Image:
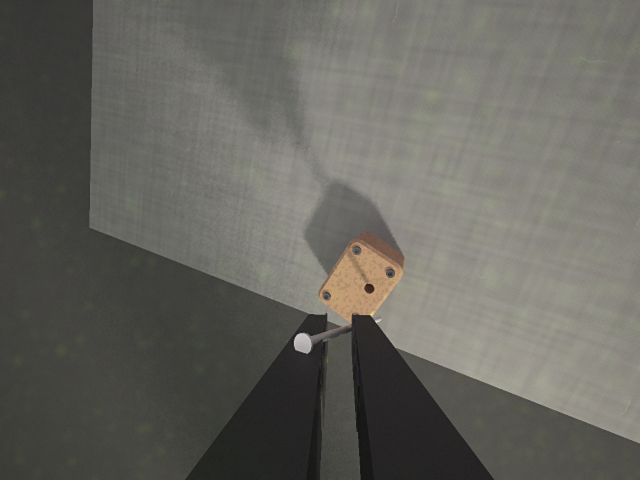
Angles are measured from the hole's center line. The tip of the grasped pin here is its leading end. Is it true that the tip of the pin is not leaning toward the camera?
Yes

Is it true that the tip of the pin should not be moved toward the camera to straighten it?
No

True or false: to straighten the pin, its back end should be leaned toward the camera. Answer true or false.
false

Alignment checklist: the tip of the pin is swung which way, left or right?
right

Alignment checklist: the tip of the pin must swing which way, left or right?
left

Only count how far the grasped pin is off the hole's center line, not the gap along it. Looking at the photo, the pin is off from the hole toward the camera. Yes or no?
No

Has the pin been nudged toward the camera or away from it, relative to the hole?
Away from it

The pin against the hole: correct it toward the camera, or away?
toward the camera

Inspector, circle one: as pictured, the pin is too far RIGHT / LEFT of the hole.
Right

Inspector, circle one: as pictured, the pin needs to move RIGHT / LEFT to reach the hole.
Left

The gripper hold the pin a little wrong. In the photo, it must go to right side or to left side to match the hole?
Left side
